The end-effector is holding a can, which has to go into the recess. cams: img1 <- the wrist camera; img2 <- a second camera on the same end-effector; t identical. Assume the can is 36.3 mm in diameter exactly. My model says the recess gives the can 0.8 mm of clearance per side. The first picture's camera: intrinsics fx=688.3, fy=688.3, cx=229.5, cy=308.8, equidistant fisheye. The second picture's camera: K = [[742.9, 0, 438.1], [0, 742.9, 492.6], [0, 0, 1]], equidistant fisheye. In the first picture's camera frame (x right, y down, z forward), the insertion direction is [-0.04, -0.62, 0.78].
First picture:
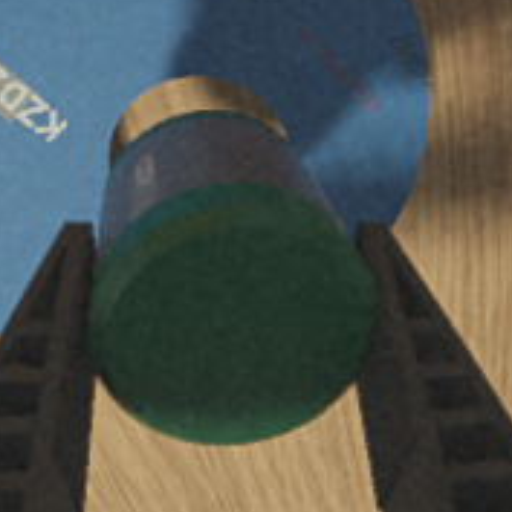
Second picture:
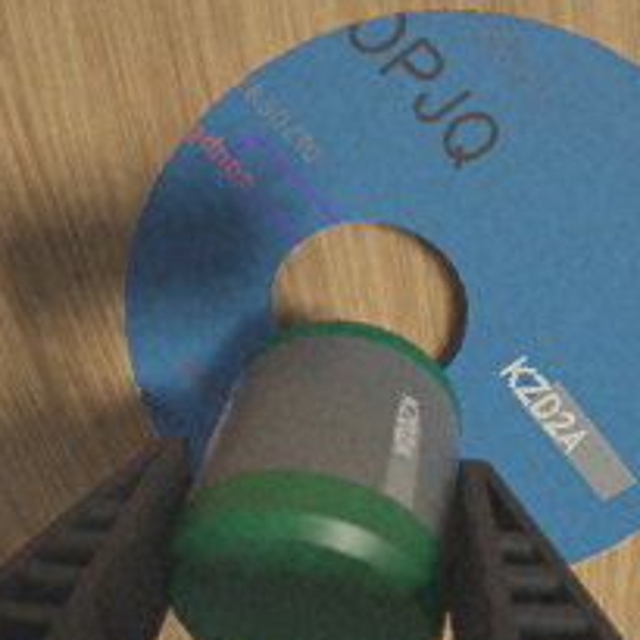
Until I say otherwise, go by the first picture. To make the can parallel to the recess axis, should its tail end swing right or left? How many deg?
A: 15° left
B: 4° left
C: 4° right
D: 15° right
B
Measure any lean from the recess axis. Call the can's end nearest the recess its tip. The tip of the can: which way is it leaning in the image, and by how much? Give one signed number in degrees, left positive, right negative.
4°
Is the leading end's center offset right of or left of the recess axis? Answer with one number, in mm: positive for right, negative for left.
1.5
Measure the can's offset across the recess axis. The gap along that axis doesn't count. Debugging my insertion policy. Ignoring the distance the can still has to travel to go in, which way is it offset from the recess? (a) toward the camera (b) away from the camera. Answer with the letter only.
a
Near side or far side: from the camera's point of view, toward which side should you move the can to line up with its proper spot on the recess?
Far side
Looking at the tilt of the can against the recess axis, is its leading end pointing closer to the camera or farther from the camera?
farther
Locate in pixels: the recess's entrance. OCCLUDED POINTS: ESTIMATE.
(198, 162)
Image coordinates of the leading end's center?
(207, 207)
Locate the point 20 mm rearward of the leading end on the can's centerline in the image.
(219, 261)
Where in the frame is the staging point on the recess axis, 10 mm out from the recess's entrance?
(198, 184)
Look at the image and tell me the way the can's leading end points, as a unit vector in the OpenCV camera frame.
[-0.12, -0.53, 0.84]
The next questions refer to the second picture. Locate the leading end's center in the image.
(348, 409)
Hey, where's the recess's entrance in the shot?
(367, 316)
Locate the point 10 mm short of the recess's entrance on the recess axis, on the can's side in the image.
(364, 340)
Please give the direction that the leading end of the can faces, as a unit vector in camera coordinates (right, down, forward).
[0.06, -0.70, 0.71]
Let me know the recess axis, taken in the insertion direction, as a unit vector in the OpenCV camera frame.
[-0.02, -0.63, 0.78]
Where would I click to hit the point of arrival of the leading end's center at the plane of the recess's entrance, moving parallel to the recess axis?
(358, 335)
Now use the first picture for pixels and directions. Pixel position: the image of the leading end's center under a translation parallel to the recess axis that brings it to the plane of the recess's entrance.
(205, 144)
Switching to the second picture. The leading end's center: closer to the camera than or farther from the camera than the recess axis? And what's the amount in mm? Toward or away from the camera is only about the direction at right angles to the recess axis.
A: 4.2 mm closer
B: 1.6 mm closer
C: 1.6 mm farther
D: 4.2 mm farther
D
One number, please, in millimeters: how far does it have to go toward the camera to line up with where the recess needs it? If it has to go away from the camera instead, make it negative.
+4.2 mm
